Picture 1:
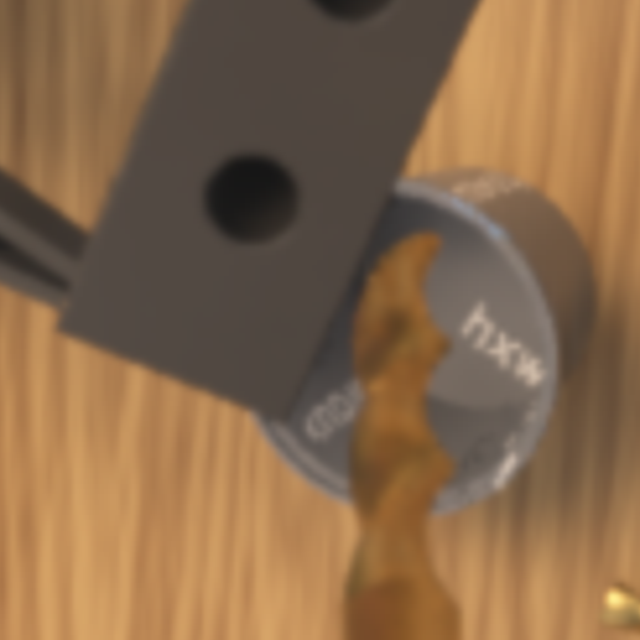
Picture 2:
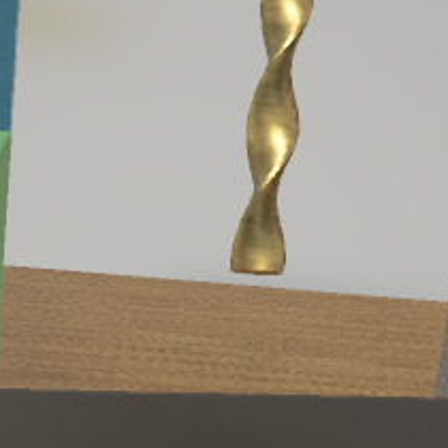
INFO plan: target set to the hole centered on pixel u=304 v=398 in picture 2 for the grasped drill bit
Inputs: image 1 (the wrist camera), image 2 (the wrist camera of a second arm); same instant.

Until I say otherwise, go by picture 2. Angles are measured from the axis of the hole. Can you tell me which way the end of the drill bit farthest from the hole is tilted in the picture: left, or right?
Right
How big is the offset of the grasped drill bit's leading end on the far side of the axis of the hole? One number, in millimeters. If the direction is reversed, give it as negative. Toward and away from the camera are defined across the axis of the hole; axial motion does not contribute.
10
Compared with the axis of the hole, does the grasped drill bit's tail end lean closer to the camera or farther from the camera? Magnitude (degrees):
3 deg farther
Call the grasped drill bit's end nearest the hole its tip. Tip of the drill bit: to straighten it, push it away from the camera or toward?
Away
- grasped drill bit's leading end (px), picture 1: (403, 265)
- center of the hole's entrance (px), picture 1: (253, 201)
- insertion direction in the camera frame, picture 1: [0.00, -0.39, 0.92]
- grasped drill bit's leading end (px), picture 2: (256, 272)
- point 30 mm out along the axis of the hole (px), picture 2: (306, 150)
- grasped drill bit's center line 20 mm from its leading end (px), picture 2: (273, 125)
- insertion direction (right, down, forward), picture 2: [-0.02, 0.99, -0.11]
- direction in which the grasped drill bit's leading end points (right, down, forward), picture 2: [-0.12, 0.98, -0.15]
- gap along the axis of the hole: 17 mm
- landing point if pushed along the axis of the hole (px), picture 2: (255, 401)
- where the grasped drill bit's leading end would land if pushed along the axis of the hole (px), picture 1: (402, 200)
